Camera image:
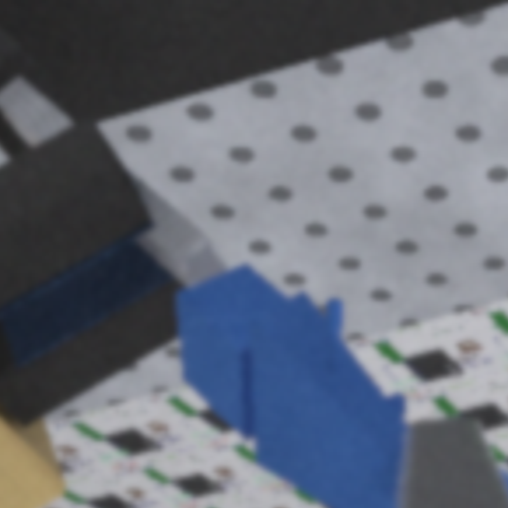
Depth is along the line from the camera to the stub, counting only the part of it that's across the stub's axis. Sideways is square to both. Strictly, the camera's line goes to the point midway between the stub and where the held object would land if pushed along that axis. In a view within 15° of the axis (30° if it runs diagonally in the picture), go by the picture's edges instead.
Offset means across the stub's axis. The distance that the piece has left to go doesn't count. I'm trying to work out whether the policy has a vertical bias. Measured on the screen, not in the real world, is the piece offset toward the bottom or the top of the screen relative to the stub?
Bottom
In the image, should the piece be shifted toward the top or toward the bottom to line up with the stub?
Toward the top
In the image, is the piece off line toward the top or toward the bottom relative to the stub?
Toward the bottom
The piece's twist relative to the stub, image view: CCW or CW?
CW
